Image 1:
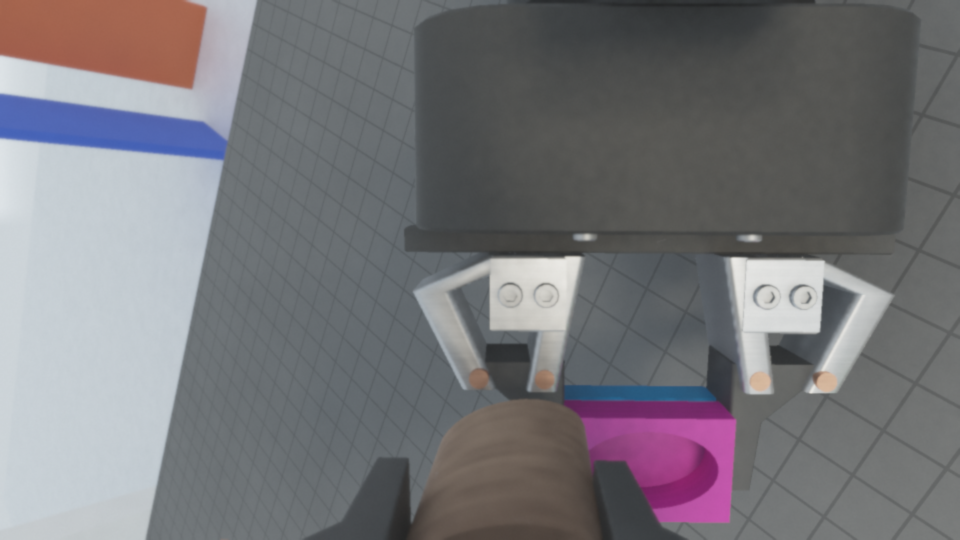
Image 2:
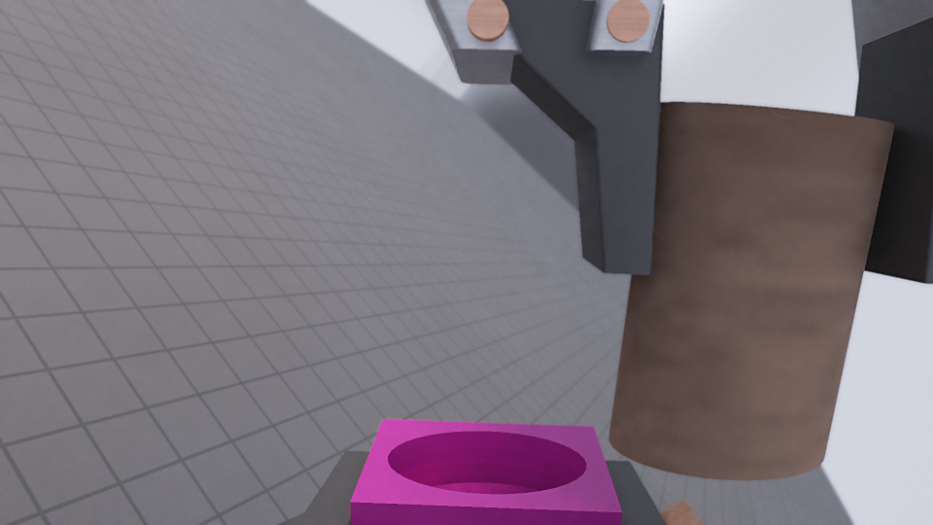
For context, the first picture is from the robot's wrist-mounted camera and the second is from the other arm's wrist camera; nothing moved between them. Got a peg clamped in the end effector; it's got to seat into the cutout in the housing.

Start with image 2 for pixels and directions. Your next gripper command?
Swing the peg's back end 4° left and 2° towards the camera, pivoting on its leading end. Turn it 16° clockwise, as seen from its back end. Move the peg 33.7 mm left and 5.0 mm away from the camera. Then slide it straight in.
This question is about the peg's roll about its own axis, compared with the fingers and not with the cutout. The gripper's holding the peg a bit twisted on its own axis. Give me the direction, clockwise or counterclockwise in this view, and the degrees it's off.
Counterclockwise, 16°
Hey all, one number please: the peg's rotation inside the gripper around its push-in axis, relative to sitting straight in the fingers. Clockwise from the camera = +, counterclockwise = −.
-16°
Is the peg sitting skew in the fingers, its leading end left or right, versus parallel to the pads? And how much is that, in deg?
4° left
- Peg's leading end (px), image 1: (511, 443)
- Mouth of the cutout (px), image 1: (648, 470)
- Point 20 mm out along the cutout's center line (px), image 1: (672, 519)
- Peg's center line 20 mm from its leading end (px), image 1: (505, 493)
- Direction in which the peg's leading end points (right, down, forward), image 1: [0.08, -0.17, 0.98]
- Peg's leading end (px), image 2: (717, 443)
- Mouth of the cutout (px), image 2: (486, 459)
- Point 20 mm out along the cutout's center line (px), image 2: (490, 342)
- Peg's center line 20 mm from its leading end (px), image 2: (741, 304)
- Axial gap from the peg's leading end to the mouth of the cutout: 10.4 mm
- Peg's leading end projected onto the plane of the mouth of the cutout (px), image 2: (709, 509)
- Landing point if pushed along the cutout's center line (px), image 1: (510, 423)
